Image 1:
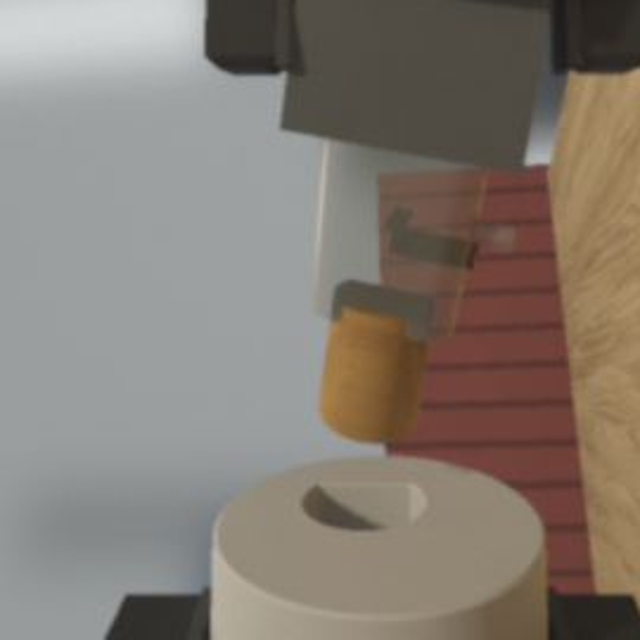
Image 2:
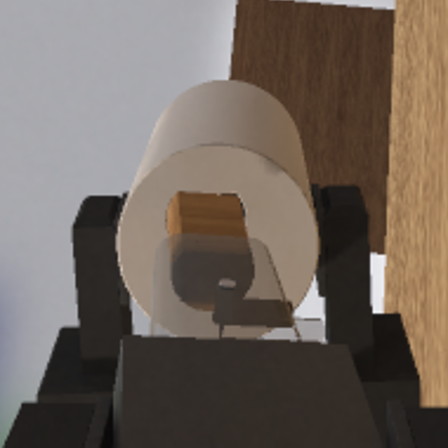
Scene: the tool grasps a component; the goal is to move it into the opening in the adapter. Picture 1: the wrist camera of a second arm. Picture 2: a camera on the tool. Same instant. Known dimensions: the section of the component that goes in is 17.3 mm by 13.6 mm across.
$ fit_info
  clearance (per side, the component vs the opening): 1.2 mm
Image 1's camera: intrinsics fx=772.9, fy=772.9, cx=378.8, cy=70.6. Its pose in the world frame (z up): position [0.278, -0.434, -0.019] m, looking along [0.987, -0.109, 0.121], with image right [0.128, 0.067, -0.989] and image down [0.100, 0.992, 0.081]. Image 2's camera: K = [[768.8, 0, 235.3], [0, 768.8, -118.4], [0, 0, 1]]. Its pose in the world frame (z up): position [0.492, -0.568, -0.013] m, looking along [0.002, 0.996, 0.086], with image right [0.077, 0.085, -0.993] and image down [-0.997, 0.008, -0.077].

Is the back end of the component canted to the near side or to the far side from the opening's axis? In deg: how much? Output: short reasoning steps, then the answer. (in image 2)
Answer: Leading end at (204, 211)
50 mm back along its center line: (231, 390)
If it were straight, that would be at (186, 337)
The difference has a component of 51.1 px to the far side
At about 5.92 px/mm, that's 51.1 / 5.92 = 8.6 mm
Its back end leans asin(8.6 / 50) = 10° that way, so its leading end points to the near side
So: 10° to the far side
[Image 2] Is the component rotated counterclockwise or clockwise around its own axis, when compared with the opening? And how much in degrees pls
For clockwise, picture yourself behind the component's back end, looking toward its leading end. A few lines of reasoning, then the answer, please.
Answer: Across its leading end, its midline runs from (169, 208) to (238, 213)
Matched to the opening, that would run from (168, 215) to (238, 207)
So it's rolled about 12° clockwise
So: 12° clockwise
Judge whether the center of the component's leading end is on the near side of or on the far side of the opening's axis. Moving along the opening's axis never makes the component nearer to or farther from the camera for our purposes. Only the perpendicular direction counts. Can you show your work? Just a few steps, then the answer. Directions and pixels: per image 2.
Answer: Image 2: leading end at (204, 211), opening at (206, 219)
Image 1: leading end at (367, 415), opening at (364, 500)
Let g be the gap along the axis, d the offset away from image 2's camera, and s the offset to the right in image 2
s ≈ -0.9 mm
In image 2 it looks -1.7 mm out along the axis: 0.4 g + 0.92 d = -1.7
In image 1 it looks 12.8 mm out along the axis: 0.92 g - 0.39 d - 0.08 s = 12.8
Solving: g = 11.0 mm, d = -6.6 mm
So: near side
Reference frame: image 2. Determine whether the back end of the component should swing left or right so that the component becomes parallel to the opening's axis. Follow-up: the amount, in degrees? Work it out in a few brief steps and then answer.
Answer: Leading end at (204, 211)
50 mm back along its center line: (231, 390)
If it were straight, that would be at (186, 337)
The difference has a component of 51.2 px right
At about 5.92 px/mm, that's 51.2 / 5.92 = 8.6 mm
Its back end leans asin(8.6 / 50) = 10° that way, so its leading end points left
So: 10° left
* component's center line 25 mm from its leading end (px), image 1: (387, 277)
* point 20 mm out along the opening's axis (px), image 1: (364, 372)
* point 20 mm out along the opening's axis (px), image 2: (201, 259)
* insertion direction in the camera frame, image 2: [0.02, 0.00, 1.00]
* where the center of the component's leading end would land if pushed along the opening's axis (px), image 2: (206, 192)
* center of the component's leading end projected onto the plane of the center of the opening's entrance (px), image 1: (366, 482)
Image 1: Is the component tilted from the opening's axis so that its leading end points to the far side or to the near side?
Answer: far side
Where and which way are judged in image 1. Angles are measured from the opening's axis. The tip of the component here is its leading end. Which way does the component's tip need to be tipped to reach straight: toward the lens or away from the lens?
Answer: Toward the lens, by 12°.
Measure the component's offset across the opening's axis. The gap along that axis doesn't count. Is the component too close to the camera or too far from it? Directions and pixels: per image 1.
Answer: Too far
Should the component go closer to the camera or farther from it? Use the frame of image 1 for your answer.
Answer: Closer
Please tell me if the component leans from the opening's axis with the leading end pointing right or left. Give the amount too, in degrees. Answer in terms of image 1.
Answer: 8° left
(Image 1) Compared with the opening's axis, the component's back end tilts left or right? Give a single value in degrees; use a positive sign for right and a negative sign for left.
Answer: +8
